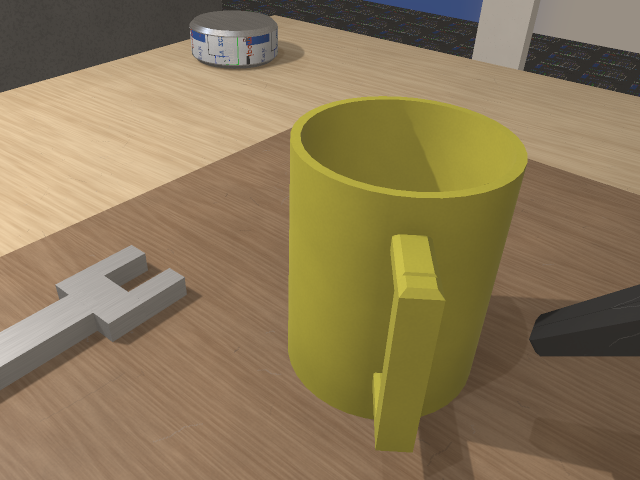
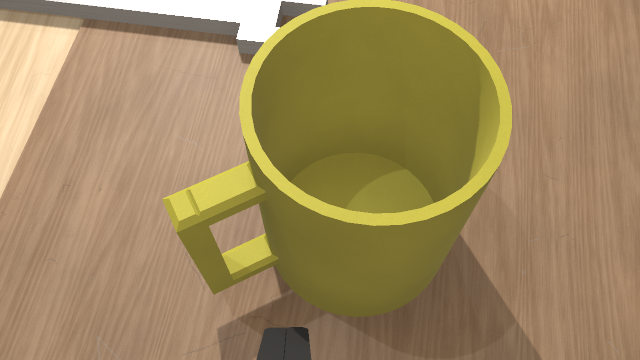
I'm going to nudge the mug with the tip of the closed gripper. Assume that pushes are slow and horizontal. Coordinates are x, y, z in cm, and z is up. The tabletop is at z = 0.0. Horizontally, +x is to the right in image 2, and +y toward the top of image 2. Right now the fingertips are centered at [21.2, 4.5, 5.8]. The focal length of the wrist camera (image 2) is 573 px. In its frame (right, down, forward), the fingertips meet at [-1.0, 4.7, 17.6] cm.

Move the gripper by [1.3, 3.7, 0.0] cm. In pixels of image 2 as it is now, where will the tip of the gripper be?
[329, 222]

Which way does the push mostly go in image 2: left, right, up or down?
up

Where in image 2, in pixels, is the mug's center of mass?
[348, 191]

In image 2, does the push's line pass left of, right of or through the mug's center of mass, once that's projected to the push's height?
Through it

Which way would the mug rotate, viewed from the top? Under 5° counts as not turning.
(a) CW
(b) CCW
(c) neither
c

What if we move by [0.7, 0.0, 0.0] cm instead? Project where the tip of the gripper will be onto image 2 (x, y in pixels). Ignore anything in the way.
[309, 333]

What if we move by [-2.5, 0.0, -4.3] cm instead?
[226, 358]

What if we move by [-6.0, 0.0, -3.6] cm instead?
[125, 354]

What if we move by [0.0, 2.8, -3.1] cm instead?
[293, 275]

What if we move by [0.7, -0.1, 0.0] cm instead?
[309, 337]

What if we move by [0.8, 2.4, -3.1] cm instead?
[314, 285]
